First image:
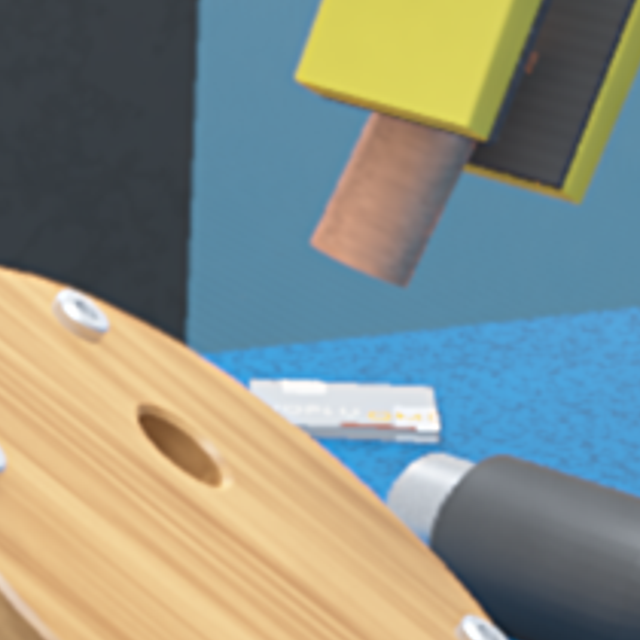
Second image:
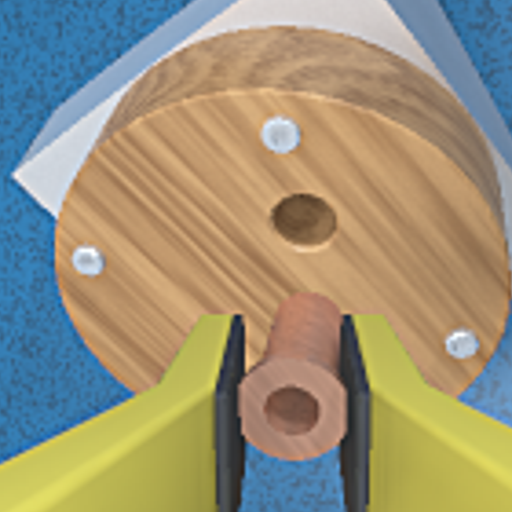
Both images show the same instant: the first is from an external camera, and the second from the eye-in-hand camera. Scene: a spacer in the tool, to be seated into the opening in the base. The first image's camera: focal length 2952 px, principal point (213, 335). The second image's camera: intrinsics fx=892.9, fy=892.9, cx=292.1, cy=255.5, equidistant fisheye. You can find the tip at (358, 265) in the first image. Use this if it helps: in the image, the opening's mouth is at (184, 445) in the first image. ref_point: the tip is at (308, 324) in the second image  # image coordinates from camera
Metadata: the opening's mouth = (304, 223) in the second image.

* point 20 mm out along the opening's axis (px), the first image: (300, 307)
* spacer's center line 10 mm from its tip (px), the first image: (400, 178)
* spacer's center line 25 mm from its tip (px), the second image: (293, 401)
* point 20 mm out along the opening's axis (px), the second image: (291, 296)
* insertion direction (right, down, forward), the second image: [0.11, -0.61, 0.78]
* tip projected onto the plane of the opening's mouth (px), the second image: (323, 224)
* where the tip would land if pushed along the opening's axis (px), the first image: (203, 449)

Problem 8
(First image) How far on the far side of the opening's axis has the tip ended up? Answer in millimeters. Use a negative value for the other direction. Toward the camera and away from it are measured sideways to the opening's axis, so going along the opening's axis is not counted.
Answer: 2.9

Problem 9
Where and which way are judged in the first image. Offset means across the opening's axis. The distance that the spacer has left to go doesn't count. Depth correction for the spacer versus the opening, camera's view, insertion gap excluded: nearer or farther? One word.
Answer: nearer

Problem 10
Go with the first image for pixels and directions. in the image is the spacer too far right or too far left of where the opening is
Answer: too far right

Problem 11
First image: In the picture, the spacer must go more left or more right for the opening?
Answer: More left

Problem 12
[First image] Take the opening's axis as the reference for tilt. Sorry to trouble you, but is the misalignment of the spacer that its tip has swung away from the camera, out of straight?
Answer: No

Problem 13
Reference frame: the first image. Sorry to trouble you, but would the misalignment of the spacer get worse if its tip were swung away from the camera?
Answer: No

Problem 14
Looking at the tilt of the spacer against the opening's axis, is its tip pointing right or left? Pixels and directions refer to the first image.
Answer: right

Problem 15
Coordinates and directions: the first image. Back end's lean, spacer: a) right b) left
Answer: b
